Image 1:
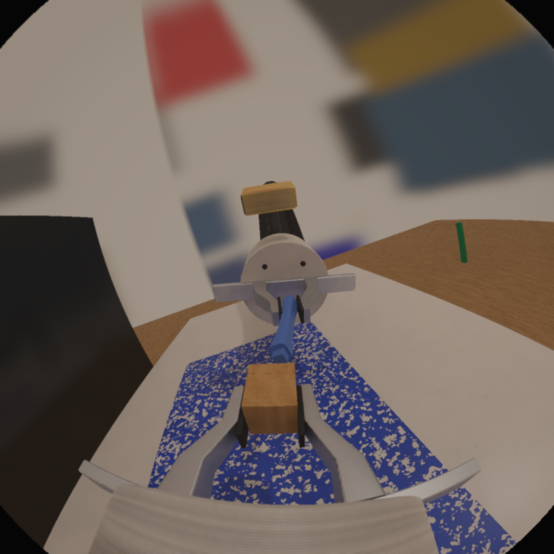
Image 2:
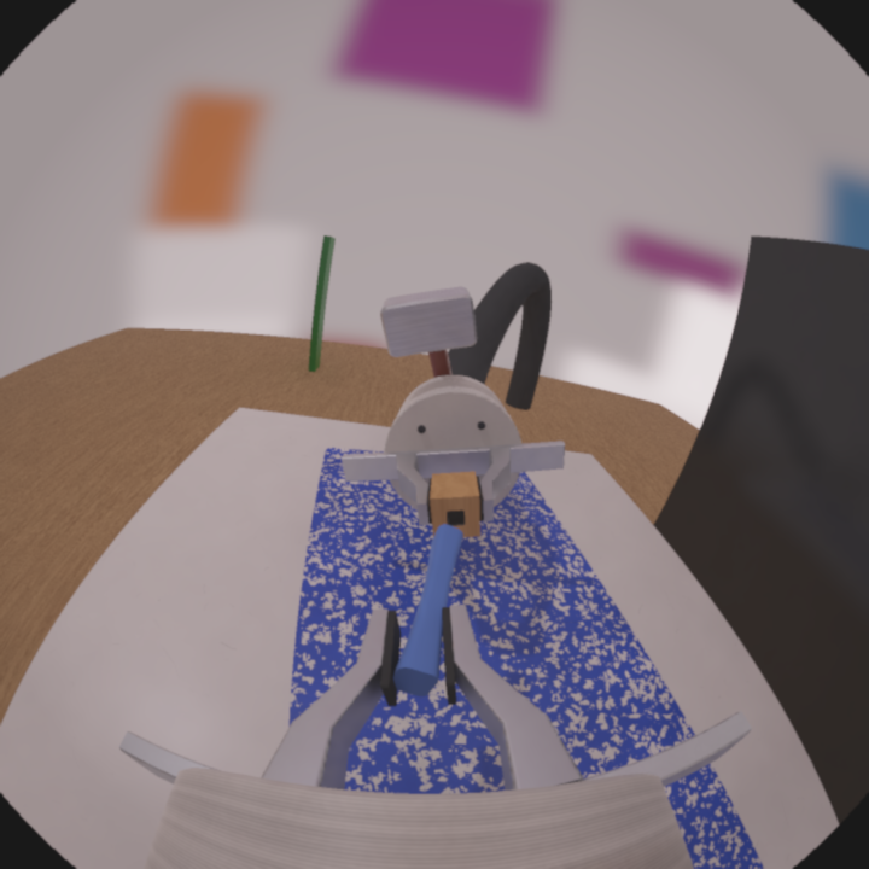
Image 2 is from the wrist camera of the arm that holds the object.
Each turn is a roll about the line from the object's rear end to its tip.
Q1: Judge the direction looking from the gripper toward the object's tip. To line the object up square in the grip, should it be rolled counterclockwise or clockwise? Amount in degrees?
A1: Counterclockwise, 23°

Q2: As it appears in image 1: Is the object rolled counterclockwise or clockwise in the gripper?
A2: Counterclockwise

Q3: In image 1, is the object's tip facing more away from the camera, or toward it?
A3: Toward

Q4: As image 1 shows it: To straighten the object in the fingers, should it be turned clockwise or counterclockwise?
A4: Clockwise
